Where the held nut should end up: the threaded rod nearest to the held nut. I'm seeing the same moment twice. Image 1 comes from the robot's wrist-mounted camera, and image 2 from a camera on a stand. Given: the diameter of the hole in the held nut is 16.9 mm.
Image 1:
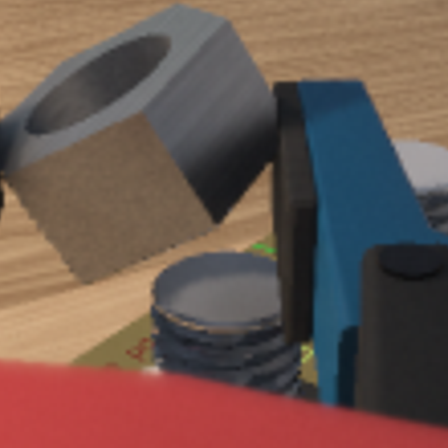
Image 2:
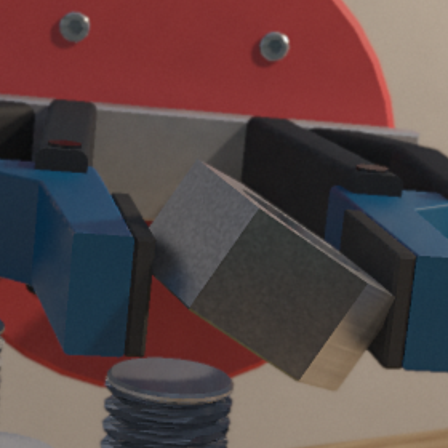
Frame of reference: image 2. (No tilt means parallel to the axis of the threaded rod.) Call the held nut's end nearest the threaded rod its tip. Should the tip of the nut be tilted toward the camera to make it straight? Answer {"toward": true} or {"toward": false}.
{"toward": false}
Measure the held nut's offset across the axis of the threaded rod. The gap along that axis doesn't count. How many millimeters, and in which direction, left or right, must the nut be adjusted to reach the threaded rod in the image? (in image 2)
6.9 mm, left
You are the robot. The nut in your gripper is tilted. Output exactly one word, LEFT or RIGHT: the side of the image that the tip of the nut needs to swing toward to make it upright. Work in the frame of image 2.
RIGHT
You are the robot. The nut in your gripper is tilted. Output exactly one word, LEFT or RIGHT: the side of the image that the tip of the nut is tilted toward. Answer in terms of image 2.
LEFT
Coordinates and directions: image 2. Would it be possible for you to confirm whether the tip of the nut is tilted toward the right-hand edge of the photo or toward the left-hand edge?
It is tilted toward the left-hand edge.
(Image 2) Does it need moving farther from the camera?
Yes.
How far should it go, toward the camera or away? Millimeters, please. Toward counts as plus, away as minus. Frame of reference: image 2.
-3.9 mm
